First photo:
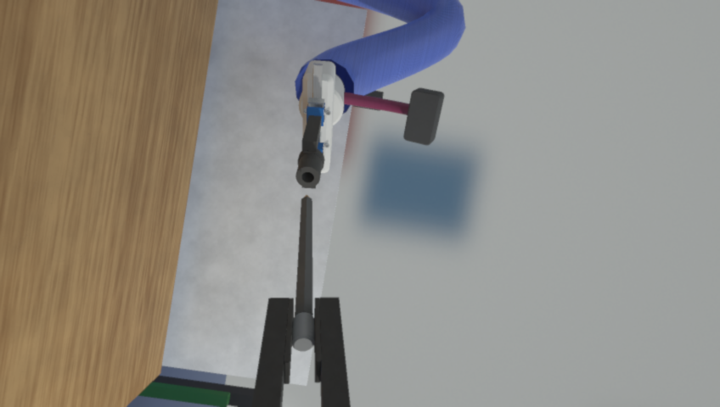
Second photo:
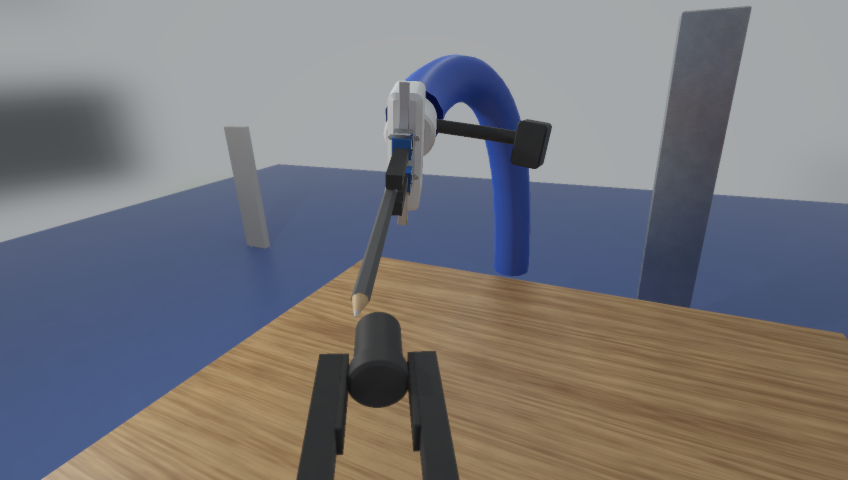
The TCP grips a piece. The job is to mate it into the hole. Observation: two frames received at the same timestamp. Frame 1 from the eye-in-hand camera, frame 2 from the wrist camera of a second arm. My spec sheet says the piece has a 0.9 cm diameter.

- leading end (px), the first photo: (306, 194)
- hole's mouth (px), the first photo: (307, 177)
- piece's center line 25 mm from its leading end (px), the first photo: (306, 209)
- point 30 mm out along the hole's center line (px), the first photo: (303, 198)
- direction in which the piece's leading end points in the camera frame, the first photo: [-0.11, -0.42, 0.90]
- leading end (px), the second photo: (355, 316)
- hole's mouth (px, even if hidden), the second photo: (378, 330)
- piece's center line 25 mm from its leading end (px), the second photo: (364, 283)
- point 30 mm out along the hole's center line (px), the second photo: (378, 291)
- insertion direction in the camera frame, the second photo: [0.09, 0.42, -0.90]
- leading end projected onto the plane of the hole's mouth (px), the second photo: (354, 330)
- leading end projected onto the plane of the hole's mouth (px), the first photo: (308, 188)

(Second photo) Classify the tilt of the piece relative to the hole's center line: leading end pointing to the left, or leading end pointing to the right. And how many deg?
7.7 degrees left

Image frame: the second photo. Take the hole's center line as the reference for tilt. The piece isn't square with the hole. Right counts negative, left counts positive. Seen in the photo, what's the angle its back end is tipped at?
-7.7°

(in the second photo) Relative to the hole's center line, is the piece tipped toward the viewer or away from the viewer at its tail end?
toward

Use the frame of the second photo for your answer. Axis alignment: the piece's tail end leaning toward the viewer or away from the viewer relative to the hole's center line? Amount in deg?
5.3 degrees toward
